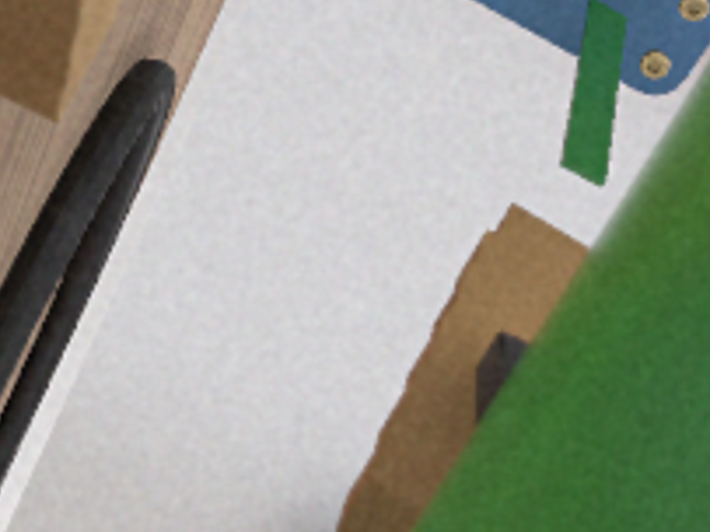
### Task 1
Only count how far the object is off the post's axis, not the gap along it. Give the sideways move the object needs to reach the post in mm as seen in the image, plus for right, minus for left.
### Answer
+3.5 mm
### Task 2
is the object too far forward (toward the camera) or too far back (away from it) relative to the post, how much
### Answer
too far forward, 2.4 mm
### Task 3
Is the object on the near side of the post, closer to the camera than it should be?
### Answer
Yes
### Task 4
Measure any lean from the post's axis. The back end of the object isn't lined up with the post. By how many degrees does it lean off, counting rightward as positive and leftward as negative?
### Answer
-5°
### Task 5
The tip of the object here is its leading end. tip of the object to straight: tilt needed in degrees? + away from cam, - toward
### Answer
-8°
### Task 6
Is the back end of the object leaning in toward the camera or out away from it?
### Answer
toward
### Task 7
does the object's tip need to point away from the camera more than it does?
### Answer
no
